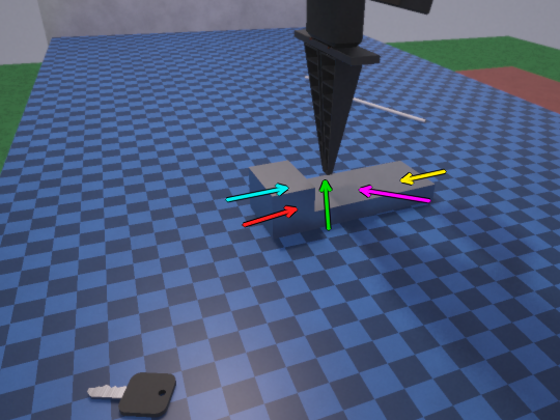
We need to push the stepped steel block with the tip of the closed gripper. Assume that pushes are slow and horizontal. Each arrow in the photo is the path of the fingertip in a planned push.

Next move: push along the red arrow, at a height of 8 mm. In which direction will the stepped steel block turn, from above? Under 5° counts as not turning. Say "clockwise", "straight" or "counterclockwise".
straight
